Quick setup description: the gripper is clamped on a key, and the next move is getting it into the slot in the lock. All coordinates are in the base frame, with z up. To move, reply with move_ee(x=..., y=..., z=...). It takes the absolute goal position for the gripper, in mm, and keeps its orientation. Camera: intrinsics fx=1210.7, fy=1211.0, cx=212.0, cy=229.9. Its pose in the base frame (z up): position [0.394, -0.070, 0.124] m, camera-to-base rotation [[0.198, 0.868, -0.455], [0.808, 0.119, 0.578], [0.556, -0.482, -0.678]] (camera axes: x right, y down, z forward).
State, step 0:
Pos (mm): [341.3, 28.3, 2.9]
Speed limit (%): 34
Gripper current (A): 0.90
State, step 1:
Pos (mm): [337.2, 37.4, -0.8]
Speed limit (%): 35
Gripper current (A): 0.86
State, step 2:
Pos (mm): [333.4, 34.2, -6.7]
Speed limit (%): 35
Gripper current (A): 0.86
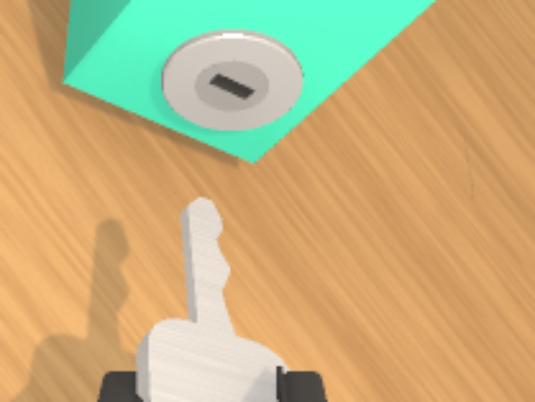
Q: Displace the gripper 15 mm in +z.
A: move_ee(x=333.4, y=34.2, z=8.3)
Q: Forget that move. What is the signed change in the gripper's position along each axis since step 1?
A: [-3.8, -3.2, -5.9]
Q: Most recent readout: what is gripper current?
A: 0.86 A
